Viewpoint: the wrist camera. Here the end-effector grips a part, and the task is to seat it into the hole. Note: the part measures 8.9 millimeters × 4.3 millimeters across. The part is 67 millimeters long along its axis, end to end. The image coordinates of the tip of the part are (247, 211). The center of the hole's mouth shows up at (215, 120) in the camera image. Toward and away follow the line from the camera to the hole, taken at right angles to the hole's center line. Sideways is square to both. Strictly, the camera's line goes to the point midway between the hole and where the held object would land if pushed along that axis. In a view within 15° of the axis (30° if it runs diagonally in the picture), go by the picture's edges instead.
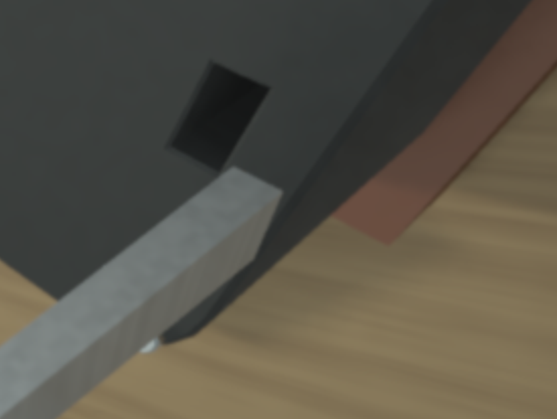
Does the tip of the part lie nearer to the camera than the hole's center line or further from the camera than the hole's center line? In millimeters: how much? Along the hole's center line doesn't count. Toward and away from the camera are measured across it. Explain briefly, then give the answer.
Tip at (247, 211), hole at (215, 120)
Gap along the axis ≈ 10.5 mm
Pushed straight in, it lands at (305, 164)
Its miss has a component of 31.1 px nearer to the camera
Scale that way ≈ 10.43 px/mm
Offset = 31.1 / 10.43 = 3.0 mm
So: nearer, 3.0 mm
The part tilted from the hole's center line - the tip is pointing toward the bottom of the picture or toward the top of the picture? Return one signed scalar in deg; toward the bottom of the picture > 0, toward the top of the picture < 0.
-1
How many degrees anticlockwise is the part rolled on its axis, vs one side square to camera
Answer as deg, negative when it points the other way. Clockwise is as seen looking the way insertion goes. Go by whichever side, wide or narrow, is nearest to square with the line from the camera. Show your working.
Across its tip, its midline runs from (229, 201) to (265, 221)
Square to the camera, that would run from (231, 197) to (263, 224)
So it's rolled about 20° anticlockwise
So: +20
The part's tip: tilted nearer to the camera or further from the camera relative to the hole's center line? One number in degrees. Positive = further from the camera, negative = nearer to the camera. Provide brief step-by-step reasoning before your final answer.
If it were straight, the part would be seen about 36° from end-on
It's seen about 50° from end-on
Its back end leans 50 - 36 = 14° further from the camera, so its tip points nearer to the camera
So: -14
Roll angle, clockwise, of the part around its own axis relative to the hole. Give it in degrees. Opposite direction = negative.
-5
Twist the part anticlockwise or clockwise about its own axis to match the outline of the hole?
clockwise
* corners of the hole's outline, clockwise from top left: (212, 64), (268, 89), (217, 174), (168, 147)
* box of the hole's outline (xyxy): [168, 64, 268, 174]
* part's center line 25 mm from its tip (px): (36, 378)
